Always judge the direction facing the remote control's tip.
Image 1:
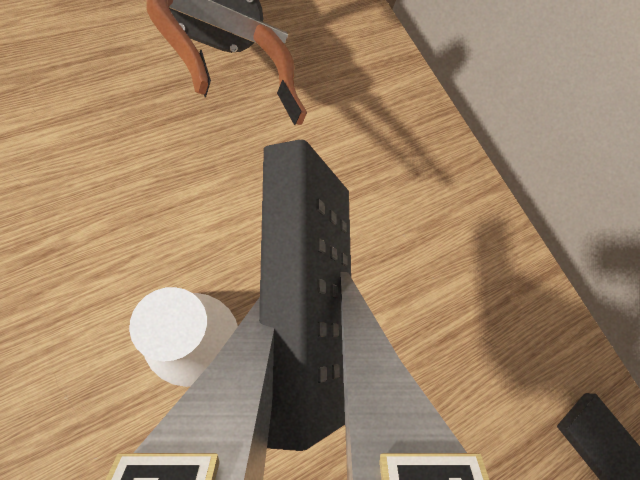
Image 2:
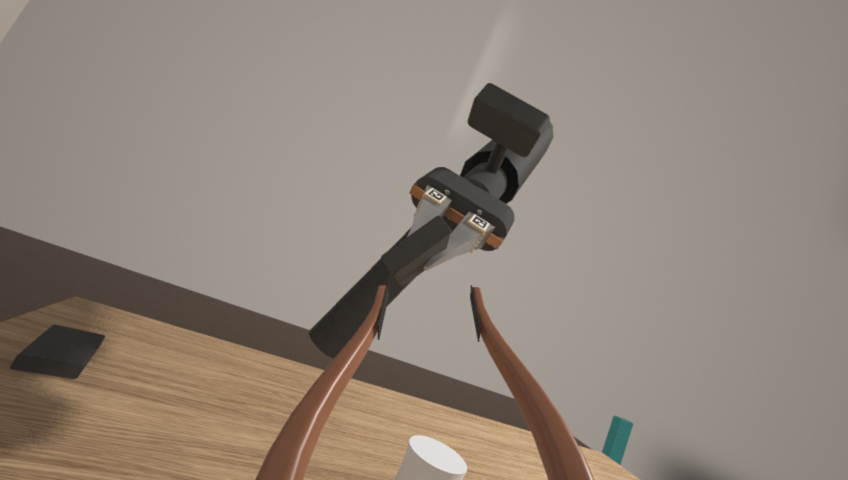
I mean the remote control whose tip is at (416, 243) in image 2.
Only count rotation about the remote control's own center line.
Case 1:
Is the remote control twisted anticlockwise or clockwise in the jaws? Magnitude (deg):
clockwise, 20°
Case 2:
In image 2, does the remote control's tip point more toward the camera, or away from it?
toward
